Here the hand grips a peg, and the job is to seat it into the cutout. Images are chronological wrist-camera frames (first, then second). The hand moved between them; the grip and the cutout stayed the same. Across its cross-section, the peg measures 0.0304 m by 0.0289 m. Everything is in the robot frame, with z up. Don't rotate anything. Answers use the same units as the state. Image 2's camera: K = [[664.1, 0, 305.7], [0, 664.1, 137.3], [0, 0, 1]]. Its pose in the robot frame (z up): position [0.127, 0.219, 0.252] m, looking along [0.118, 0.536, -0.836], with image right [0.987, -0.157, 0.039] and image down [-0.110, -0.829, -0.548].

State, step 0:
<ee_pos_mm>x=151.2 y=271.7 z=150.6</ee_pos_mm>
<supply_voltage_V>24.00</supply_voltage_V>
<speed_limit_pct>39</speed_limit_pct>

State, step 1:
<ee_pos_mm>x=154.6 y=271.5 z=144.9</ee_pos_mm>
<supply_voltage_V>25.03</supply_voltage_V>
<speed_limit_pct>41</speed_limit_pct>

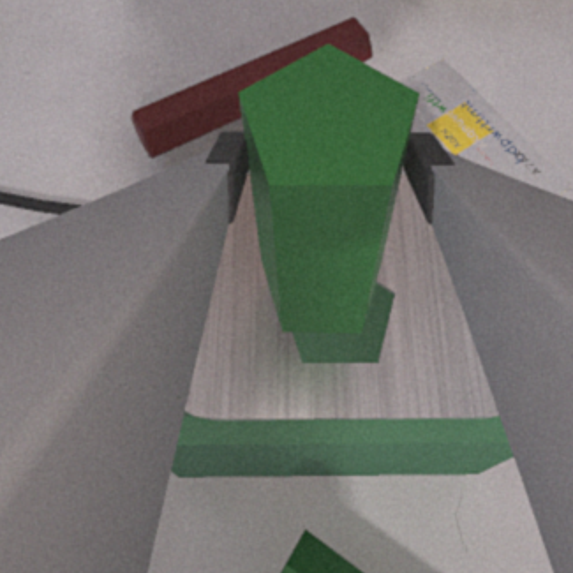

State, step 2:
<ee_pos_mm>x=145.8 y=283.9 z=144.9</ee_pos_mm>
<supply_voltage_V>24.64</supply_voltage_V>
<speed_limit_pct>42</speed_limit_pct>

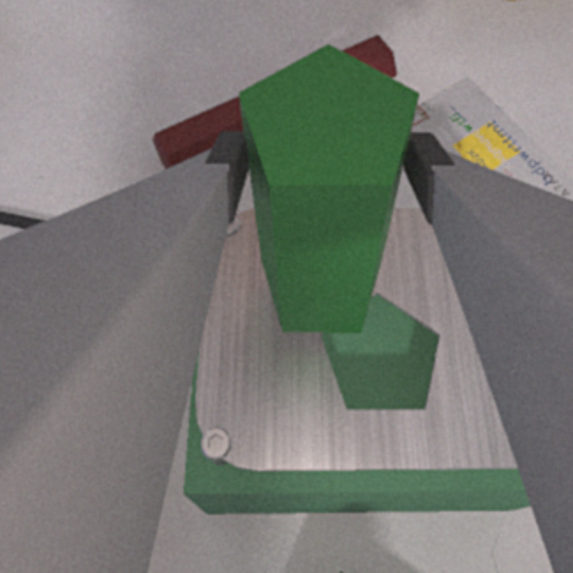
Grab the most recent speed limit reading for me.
42%
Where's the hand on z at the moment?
144.9
